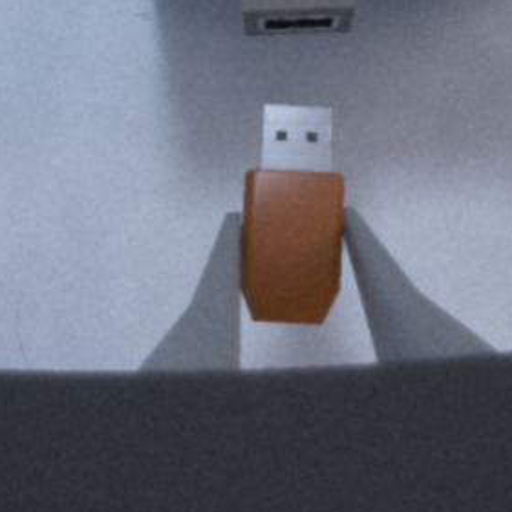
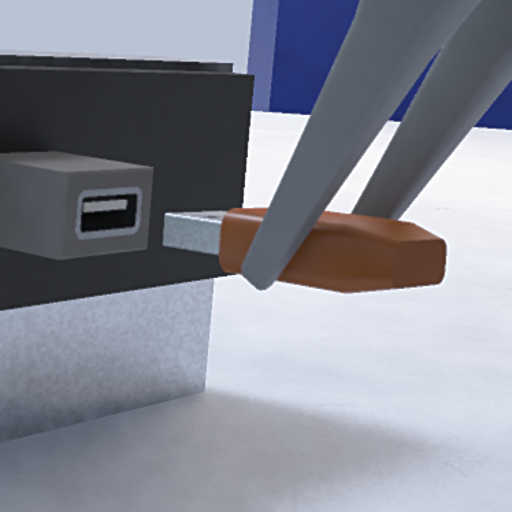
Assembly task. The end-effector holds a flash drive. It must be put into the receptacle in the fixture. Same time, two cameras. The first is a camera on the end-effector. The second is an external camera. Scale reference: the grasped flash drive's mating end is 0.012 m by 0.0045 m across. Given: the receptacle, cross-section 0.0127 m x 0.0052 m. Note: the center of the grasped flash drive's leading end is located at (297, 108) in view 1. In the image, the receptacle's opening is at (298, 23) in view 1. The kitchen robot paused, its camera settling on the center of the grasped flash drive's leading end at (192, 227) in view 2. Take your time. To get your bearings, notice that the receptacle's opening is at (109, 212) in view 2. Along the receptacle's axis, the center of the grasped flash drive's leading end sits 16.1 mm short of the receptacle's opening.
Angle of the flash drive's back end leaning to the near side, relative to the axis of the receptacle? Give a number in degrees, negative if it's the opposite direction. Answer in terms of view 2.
+6

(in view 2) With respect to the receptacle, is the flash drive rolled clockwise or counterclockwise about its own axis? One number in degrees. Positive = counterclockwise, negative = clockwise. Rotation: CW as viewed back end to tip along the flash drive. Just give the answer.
-1

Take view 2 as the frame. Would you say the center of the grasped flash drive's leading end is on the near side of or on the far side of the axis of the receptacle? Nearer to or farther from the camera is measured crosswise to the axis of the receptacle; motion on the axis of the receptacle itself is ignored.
Near side

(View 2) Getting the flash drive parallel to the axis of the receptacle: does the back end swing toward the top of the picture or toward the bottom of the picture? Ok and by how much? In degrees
2 deg down

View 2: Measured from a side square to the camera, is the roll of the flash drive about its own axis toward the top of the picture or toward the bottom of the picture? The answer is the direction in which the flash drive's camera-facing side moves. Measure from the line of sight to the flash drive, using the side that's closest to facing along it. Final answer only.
Down
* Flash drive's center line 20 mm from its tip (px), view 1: (292, 220)
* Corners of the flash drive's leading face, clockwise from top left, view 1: (263, 102), (332, 106), (329, 113), (263, 110)
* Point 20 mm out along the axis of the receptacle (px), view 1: (305, 129)
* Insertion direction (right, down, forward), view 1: [-0.03, -0.98, 0.18]
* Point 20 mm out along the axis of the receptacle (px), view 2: (219, 233)
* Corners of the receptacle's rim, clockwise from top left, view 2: (82, 197), (137, 193), (135, 227), (79, 232)
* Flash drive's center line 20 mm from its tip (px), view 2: (306, 245)
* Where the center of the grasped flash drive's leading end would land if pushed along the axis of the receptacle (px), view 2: (104, 211)
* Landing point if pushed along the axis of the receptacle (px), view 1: (292, 22)

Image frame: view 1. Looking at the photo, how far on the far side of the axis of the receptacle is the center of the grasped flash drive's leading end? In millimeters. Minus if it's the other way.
-0.3
